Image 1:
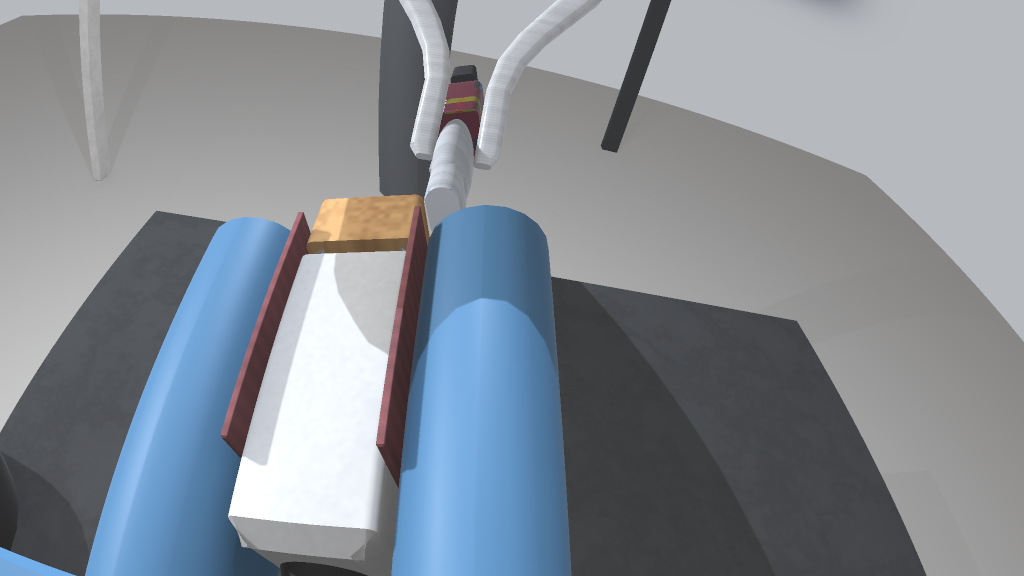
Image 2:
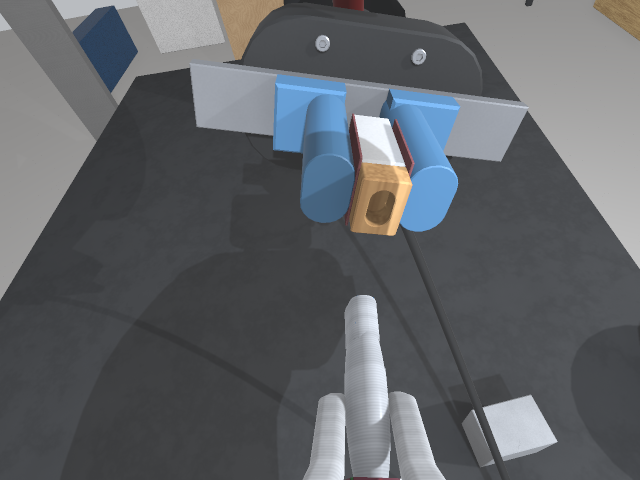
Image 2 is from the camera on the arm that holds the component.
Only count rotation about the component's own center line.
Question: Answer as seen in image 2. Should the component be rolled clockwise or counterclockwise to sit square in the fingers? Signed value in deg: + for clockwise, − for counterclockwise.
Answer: -17.4
